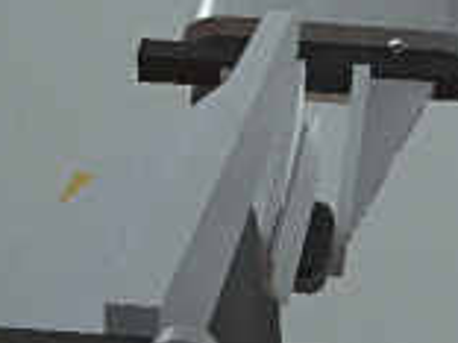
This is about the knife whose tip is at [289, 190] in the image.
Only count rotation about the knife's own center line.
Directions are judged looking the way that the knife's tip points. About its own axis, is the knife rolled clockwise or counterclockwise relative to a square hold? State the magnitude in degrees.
7 degrees counterclockwise
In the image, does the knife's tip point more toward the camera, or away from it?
toward
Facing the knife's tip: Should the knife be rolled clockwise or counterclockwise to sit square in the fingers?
counterclockwise
